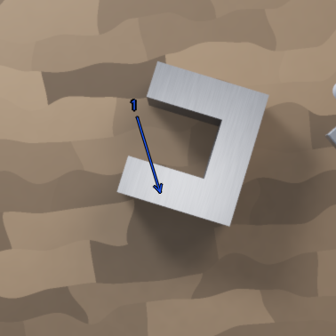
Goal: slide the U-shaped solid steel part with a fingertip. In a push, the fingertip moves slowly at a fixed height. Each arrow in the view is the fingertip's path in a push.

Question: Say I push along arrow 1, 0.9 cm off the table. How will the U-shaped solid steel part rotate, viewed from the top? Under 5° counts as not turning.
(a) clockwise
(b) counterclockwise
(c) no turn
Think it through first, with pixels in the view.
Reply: The push goes from [137, 117] to [160, 192].
In the view, it goes mostly down.
The center of mass is at [200, 148].
The push's line passes left of the center of mass.
Pushing down, left of the center of mass, turns it counterclockwise.
Answer: b
